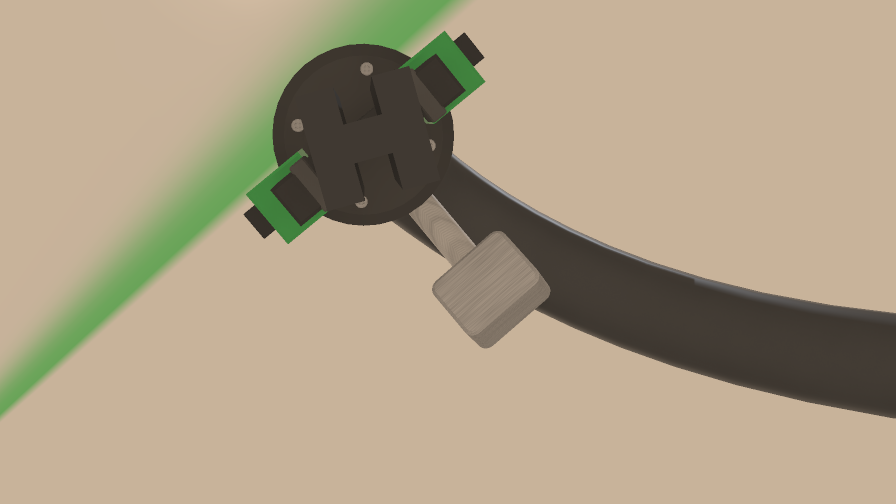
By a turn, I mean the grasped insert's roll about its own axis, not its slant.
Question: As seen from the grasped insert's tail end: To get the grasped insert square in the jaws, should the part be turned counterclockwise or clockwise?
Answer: clockwise

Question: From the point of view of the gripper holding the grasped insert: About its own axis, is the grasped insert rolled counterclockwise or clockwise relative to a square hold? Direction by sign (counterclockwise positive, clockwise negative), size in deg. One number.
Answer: +24
